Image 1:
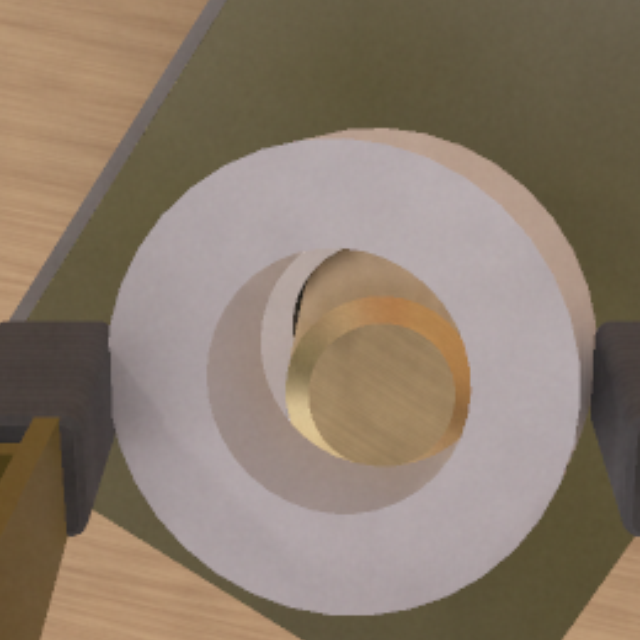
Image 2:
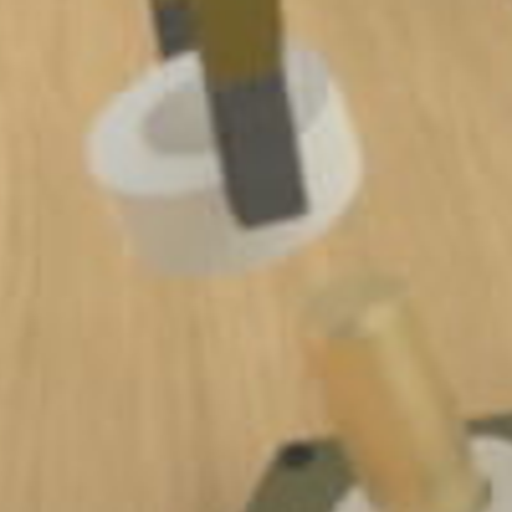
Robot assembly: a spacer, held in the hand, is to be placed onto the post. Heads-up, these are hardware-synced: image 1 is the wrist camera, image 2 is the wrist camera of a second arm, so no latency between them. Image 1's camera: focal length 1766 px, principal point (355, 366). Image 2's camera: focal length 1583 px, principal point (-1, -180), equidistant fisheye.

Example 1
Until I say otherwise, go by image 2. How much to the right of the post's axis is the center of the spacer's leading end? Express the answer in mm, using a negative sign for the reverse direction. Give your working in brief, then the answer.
Leading end at (242, 195), post at (348, 296)
Gap along the axis ≈ 19.9 mm
Pushed straight on, it lands at (296, 323)
Its miss has a component of 57.9 px to the left
Scale that way ≈ 7.67 px/mm
Offset = 57.9 / 7.67 = 7.5 mm
Answer: -7.5
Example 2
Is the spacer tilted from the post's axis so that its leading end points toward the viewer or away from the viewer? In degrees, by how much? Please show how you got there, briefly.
Leading end at (242, 195)
10 mm back along its center line: (216, 134)
If it were straight, that would be at (213, 127)
The difference has a component of 5.7 px toward the viewer
At about 2.71 px/mm, that's 5.7 / 2.71 = 2.1 mm
Its back end leans asin(2.1 / 10) = 12° that way, so its leading end points away from the viewer
Answer: away, 12°
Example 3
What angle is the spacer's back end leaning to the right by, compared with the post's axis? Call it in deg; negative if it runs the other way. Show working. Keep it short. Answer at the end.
Leading end at (242, 195)
10 mm back along its center line: (216, 134)
If it were straight, that would be at (213, 127)
The difference has a component of 1.3 px to the right
At about 8.08 px/mm, that's 1.3 / 8.08 = 0.2 mm
Its back end leans asin(0.2 / 10) = 1° that way, so its leading end points to the left
Answer: +1
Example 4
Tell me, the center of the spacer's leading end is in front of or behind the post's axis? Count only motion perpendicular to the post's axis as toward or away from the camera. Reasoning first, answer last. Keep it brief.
Leading end at (242, 195), post at (348, 296)
Gap along the axis ≈ 19.9 mm
Pushed straight on, it lands at (296, 323)
Its miss has a component of 3.9 px toward the viewer
Scale that way ≈ 3.43 px/mm
Offset = 3.9 / 3.43 = 1.1 mm
Answer: in front
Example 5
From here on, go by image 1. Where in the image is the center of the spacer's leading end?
(378, 347)
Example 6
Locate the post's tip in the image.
(381, 395)
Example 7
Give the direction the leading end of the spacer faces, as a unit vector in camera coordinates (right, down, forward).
[0.21, -0.18, 0.96]
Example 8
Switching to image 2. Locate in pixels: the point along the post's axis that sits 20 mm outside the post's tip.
(295, 168)
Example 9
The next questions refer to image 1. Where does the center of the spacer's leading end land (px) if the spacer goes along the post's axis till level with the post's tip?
(375, 306)
